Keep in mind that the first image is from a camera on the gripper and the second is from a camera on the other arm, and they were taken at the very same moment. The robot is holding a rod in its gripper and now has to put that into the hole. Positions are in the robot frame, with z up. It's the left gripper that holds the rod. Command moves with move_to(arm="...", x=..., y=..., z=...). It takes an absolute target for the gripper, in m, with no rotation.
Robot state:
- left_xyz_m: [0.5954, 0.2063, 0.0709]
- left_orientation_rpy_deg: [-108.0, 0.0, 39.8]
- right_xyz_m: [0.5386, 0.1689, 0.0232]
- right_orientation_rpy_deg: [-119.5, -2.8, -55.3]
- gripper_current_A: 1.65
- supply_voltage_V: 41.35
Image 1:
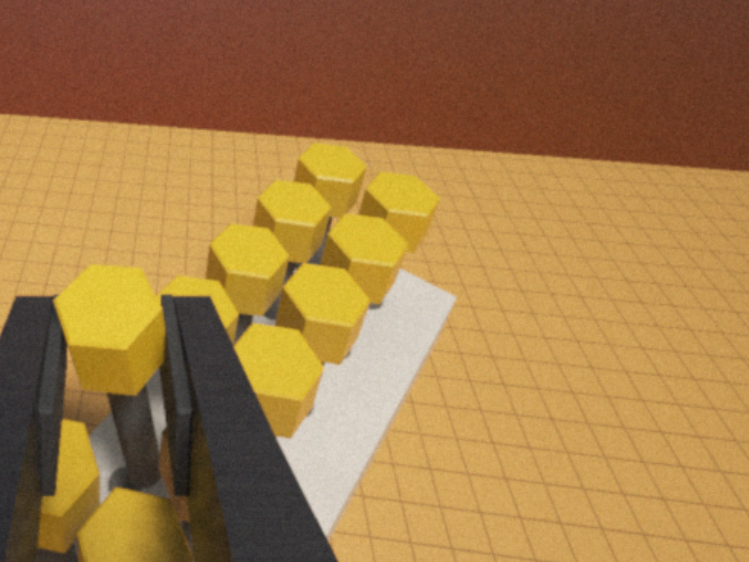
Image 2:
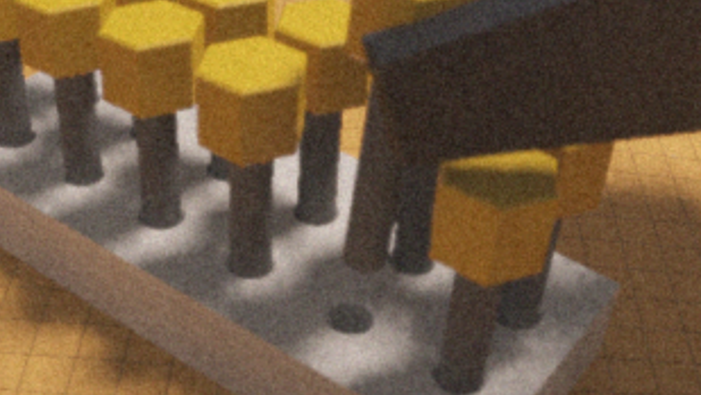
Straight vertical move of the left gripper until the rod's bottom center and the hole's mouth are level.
move_to(arm="left", x=0.5954, y=0.2063, z=0.0606)
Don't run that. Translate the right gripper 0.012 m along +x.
move_to(arm="right", x=0.5506, y=0.1689, z=0.0232)
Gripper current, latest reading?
1.65 A
